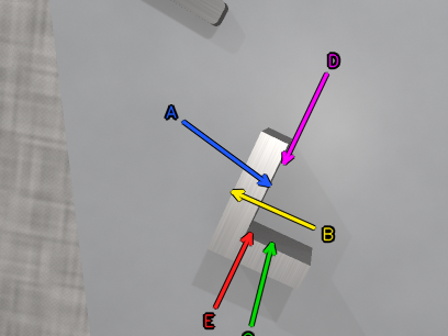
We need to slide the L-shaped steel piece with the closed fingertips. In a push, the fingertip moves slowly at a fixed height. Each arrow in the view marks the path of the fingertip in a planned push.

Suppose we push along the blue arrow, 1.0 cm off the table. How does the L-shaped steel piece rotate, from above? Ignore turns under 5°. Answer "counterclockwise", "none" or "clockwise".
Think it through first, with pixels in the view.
The push goes from (183, 122) to (268, 184).
In the view, it goes mostly right.
The center of mass is at (259, 214).
The push's line passes above the center of mass.
Pushing right, above the center of mass, turns it clockwise.
Answer: clockwise
